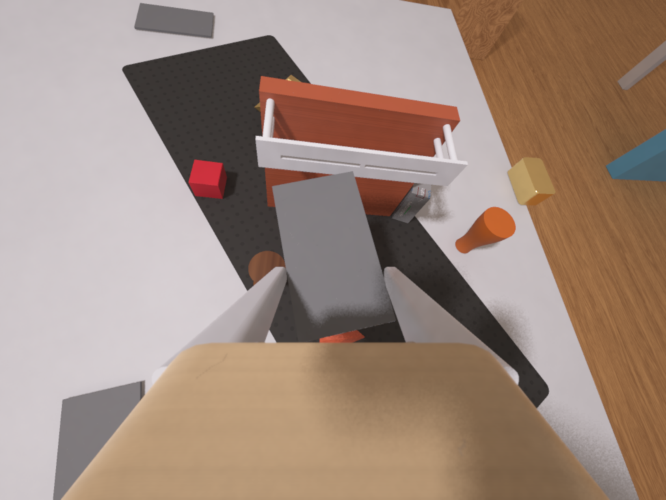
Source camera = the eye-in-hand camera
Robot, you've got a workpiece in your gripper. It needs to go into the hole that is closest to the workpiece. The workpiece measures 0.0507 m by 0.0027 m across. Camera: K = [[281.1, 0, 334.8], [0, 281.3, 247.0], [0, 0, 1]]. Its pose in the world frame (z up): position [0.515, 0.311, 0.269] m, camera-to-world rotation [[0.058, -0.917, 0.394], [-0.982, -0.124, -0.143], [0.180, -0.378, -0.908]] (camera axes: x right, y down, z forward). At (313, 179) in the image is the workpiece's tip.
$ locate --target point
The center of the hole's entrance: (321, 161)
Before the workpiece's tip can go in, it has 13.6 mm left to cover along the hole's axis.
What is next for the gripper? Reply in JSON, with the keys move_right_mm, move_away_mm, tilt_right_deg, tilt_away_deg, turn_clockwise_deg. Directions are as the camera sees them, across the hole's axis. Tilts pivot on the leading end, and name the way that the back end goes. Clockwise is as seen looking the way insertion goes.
{"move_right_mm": 5.1, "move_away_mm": -0.8, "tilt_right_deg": -12, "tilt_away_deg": -2, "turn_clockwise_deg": 10}

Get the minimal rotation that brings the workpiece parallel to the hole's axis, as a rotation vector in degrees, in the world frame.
[0, 0, -12]

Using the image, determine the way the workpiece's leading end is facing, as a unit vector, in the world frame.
[0.96, 0.28, 0.00]

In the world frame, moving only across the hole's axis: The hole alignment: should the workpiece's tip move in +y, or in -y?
-y

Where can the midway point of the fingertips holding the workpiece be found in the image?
(335, 274)

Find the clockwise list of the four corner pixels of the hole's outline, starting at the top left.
(280, 155), (360, 164), (359, 167), (280, 158)

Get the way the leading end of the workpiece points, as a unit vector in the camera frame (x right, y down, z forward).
[-0.22, -0.92, 0.33]

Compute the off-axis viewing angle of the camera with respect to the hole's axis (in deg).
51

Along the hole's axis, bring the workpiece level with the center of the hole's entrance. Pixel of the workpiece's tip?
(313, 161)

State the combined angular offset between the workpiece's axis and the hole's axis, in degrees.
12
